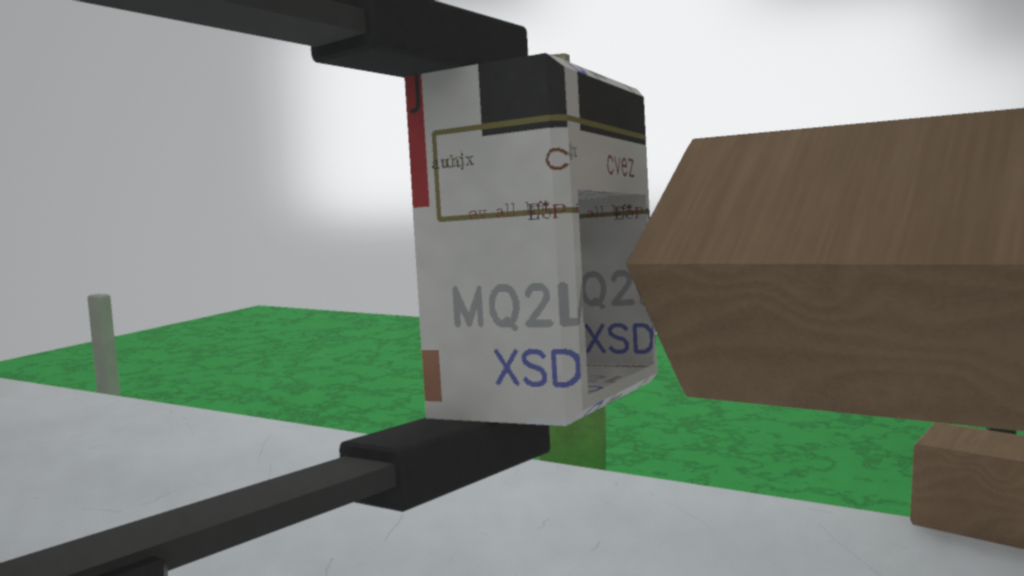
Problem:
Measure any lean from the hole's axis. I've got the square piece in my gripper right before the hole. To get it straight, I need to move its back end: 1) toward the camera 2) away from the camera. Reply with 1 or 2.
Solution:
2

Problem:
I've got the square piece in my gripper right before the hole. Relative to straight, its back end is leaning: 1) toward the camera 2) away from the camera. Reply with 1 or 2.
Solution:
1

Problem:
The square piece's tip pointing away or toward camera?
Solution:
away

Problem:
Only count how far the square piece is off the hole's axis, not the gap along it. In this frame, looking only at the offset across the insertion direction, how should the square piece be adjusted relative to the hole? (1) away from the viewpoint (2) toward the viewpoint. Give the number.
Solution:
2

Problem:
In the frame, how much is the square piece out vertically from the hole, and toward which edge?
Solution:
2.6 mm, toward the top edge

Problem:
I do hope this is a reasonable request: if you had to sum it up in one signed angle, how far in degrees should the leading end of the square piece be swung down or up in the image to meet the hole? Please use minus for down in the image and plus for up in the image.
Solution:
-2°

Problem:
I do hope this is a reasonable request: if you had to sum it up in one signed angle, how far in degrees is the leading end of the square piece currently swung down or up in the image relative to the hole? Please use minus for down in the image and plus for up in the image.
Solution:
+2°
